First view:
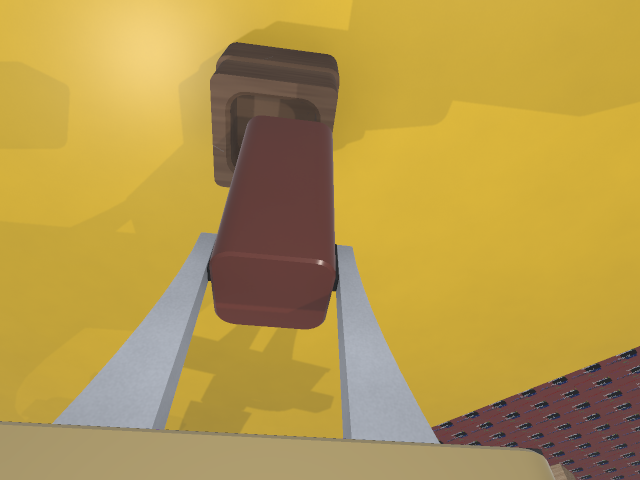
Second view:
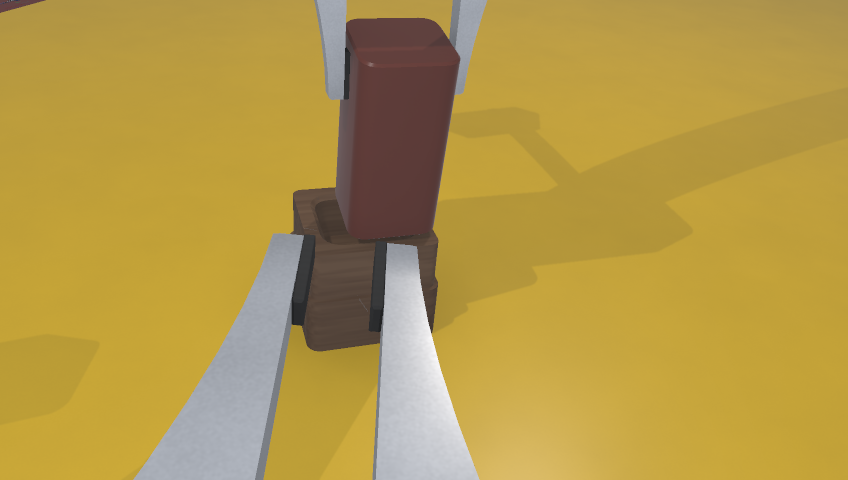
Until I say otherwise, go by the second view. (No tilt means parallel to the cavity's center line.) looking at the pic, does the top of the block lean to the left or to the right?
right

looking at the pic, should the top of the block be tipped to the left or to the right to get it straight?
left

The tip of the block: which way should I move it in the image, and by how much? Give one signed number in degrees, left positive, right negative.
-1.8°

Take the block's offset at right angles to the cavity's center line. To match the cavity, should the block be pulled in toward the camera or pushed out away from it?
Pushed out

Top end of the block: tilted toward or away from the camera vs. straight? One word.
toward

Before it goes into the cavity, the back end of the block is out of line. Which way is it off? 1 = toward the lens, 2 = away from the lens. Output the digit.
1

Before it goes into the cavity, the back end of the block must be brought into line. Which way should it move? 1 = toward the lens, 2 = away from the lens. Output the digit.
2

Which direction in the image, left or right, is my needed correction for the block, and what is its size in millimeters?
Left, 9 mm

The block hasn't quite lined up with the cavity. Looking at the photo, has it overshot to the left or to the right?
It has overshot to the right.

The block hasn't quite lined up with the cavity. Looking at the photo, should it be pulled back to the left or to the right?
It should be pulled back to the left.
